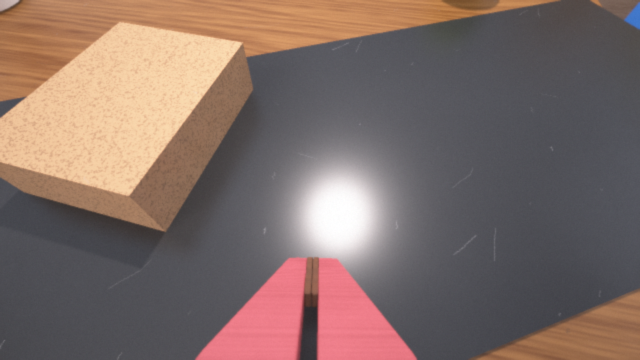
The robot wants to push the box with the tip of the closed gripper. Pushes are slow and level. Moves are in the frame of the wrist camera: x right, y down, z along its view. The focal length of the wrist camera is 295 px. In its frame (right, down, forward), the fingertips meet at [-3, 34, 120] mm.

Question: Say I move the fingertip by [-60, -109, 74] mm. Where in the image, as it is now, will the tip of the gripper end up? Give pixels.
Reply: [224, 64]

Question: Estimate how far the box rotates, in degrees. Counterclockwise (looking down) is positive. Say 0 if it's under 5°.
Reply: 26

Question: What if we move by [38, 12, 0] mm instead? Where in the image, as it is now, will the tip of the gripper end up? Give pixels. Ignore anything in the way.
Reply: [405, 292]
